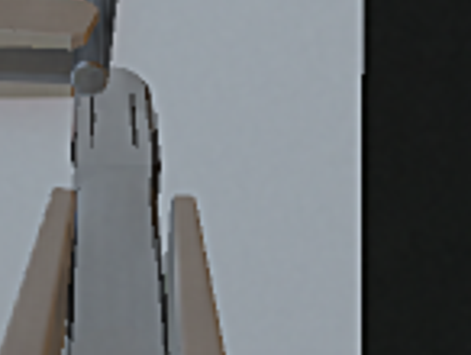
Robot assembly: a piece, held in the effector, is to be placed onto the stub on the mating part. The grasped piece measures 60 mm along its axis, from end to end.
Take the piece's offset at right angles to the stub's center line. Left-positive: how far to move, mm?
4.0 mm

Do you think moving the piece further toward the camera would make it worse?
Yes

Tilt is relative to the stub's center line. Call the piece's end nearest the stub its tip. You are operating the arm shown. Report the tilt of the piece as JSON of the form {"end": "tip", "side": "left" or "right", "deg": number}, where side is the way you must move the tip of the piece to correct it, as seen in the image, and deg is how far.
{"end": "tip", "side": "right", "deg": 3}

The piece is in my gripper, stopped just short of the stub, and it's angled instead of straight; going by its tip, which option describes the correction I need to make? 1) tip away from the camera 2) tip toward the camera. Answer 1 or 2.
2

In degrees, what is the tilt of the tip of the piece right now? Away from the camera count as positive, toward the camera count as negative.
+2°

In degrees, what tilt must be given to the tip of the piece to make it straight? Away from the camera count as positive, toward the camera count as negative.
-2°
